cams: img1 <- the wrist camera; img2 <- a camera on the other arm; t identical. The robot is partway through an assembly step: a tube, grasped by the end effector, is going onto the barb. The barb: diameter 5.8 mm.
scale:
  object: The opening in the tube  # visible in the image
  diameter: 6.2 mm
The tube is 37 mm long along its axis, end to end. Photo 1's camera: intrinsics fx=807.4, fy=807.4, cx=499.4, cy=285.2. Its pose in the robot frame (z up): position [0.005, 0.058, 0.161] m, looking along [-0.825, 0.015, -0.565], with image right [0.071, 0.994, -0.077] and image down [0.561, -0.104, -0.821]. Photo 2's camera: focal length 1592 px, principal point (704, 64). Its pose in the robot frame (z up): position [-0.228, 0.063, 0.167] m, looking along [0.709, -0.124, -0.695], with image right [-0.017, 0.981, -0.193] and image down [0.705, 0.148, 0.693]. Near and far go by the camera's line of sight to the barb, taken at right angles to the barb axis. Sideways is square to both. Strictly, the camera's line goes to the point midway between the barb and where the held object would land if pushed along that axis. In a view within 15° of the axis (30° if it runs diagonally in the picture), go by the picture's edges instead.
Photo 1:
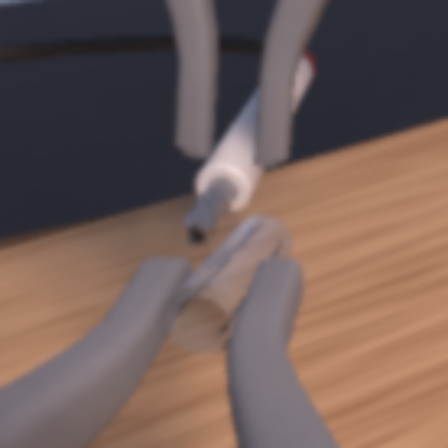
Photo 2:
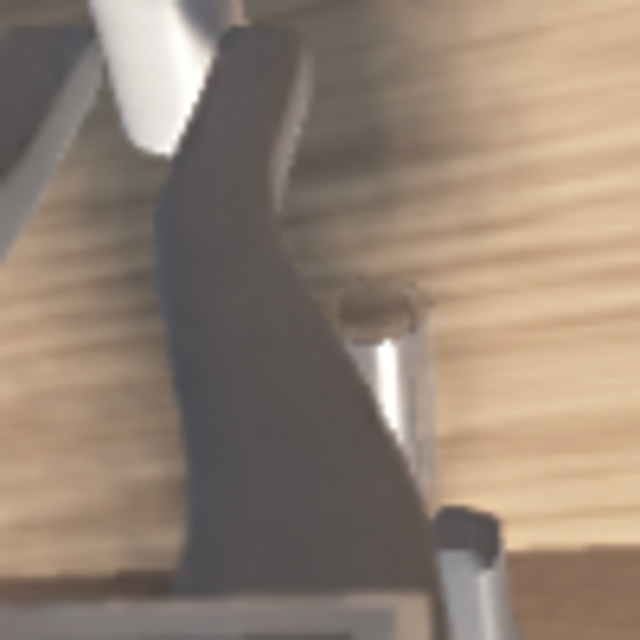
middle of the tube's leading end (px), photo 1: (264, 241)
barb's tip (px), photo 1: (195, 236)
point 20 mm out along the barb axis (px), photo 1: (161, 294)
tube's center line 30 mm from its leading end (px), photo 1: (217, 301)
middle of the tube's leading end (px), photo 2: (374, 306)
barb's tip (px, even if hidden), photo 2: (237, 294)
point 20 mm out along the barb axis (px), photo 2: (272, 438)
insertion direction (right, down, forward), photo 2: [0.02, -0.77, -0.64]
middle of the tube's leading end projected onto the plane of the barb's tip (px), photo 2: (373, 299)
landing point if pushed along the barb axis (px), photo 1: (265, 239)
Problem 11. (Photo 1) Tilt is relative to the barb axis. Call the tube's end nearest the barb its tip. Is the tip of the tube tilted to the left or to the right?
The tip is tilted to the right.
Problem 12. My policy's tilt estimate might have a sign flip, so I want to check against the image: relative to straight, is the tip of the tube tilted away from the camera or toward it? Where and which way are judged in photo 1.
The tip is tilted away from the camera.
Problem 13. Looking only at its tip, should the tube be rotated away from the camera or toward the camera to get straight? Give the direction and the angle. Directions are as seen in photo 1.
Toward the camera, 8°
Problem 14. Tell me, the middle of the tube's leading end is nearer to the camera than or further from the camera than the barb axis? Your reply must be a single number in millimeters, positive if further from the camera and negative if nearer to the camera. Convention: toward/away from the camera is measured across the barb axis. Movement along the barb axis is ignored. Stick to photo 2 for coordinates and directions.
-4
